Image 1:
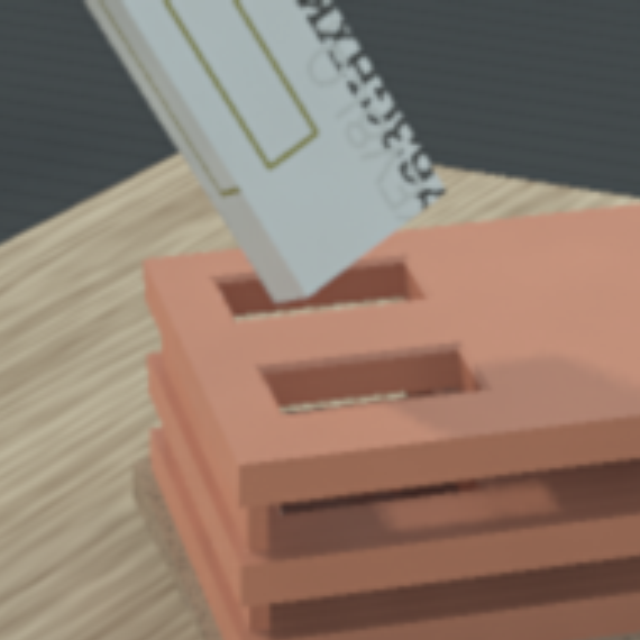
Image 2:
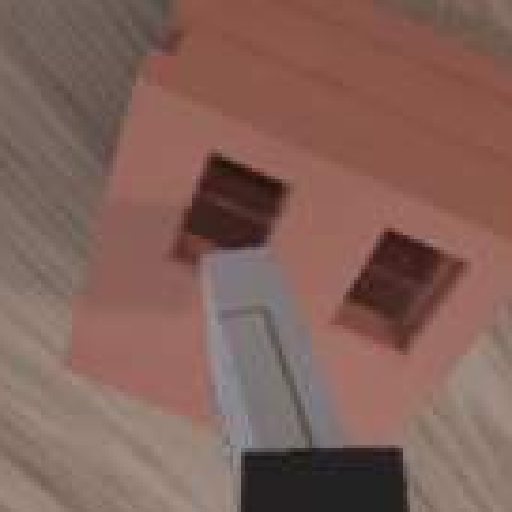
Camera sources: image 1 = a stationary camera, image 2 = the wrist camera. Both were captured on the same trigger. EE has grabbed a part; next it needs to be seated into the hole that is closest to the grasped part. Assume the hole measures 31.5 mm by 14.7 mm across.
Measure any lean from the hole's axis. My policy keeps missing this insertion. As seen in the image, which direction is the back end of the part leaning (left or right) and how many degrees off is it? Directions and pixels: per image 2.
Right, 20 degrees

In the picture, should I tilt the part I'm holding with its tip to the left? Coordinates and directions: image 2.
No

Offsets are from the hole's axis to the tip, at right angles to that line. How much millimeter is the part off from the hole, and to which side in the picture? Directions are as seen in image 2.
9.1 mm to the right

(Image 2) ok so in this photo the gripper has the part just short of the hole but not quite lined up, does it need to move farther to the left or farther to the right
farther to the left

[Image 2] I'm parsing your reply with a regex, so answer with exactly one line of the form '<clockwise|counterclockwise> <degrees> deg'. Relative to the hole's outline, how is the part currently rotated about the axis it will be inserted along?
counterclockwise 20 deg

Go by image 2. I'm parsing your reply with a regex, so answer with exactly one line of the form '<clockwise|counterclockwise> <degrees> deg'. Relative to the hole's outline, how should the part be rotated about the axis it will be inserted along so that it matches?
clockwise 20 deg

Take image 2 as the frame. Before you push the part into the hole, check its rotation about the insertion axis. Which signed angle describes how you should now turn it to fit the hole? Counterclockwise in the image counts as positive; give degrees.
-20°

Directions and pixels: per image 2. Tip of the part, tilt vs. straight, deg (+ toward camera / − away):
-29°

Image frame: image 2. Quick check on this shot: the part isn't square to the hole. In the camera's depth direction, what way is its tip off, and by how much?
Away from the camera, 29°

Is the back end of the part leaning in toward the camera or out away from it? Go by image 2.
toward
